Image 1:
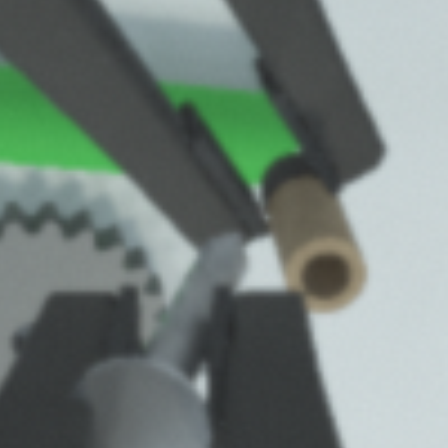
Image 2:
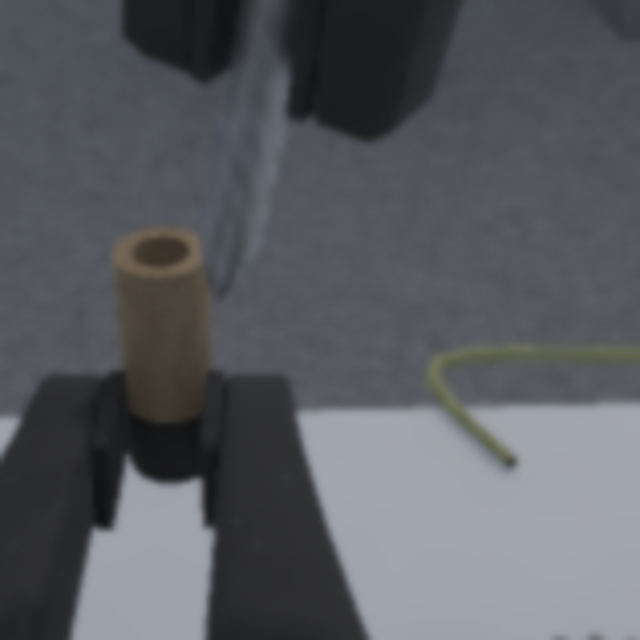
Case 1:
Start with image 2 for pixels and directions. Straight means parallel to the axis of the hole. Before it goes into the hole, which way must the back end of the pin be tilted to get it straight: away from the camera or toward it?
The back end must be tilted 13° away from the camera.
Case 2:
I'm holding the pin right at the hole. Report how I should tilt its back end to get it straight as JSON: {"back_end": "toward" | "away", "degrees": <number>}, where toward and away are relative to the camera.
{"back_end": "away", "degrees": 13}
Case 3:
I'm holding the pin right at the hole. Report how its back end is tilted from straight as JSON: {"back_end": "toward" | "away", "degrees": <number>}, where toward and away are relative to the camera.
{"back_end": "toward", "degrees": 13}
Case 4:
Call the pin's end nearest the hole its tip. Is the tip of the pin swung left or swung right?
It's swung left.
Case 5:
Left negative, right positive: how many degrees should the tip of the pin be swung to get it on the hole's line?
9°
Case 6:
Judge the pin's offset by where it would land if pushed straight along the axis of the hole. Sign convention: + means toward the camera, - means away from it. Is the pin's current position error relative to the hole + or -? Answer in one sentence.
The error is +.
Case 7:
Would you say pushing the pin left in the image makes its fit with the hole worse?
No
